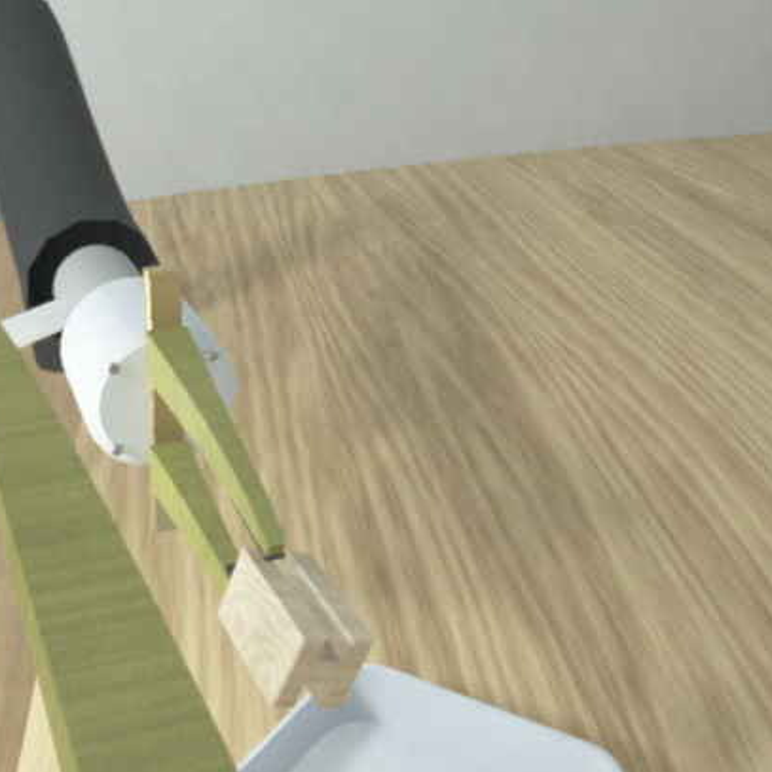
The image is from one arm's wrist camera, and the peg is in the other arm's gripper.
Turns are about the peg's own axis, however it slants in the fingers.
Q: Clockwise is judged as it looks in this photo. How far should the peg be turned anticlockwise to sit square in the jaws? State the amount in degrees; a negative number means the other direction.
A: 18

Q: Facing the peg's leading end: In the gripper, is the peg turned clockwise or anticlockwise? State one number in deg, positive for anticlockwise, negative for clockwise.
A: -18

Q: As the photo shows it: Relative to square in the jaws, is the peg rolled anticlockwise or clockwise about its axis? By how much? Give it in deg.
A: clockwise, 18°
